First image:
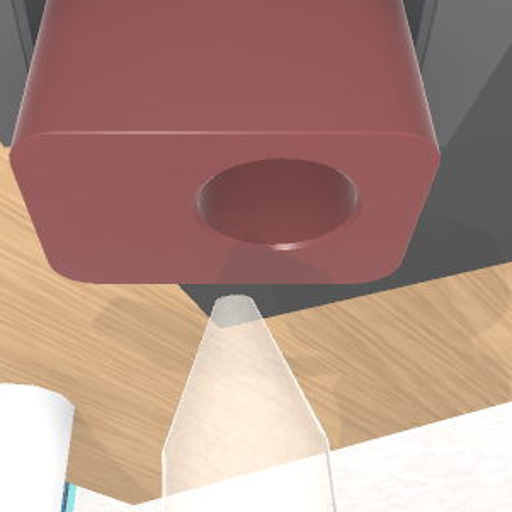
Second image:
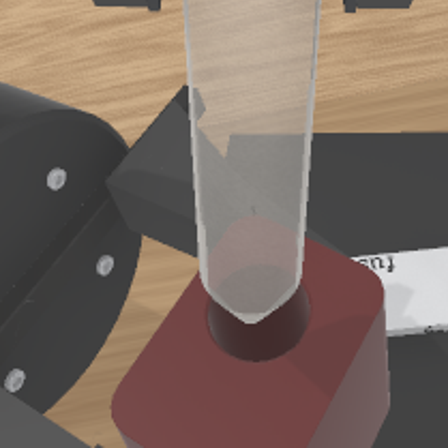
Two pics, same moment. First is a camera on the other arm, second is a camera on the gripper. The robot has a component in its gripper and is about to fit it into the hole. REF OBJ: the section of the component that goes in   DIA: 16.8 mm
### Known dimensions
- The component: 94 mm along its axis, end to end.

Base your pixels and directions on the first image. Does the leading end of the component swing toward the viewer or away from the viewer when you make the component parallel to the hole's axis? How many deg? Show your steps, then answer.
Leading end at (233,301)
10 mm back along its center line: (241,394)
If it were straight, that would be at (234,391)
The difference has a component of 3.5 px away from the viewer
At about 3.3 px/mm, that's 3.5 / 3.3 = 1.1 mm
Its back end leans asin(1.1 / 10) = 6° that way, so its leading end points toward the viewer
=> away, 6 degrees
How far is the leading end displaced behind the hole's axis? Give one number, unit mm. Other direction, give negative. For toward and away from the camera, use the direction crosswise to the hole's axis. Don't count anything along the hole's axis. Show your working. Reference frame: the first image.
The first image: leading end at (233,301), hole at (277,208)
The second image: leading end at (250,312), hole at (258,309)
Let g be the gap along the axis, d the offset away from the first image's camera, and s the offset to the right in the first image
s ≈ -5.4 mm
In the first image it looks 10.2 mm out along the axis: 0.85 g + 0.53 d + 0.02 s = 10.2
In the second image it looks -0.2 mm out along the axis: 0.48 g - 0.58 d + 0.66 s = -0.2
Solving: g = 10.4 mm, d = 2.8 mm
=> +2.8
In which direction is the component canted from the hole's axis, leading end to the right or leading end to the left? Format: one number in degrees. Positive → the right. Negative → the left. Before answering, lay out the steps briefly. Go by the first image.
Leading end at (233,301)
10 mm back along its center line: (241,394)
If it were straight, that would be at (234,391)
The difference has a component of 6.0 px to the right
At about 9.55 px/mm, that's 6.0 / 9.55 = 0.6 mm
Its back end leans asin(0.6 / 10) = 3° that way, so its leading end points to the left
=> -3
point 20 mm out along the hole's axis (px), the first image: (286,377)
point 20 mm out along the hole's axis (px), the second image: (245,250)
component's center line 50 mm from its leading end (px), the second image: (251,128)
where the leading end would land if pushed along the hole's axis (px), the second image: (257,341)
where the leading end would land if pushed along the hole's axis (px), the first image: (233,222)
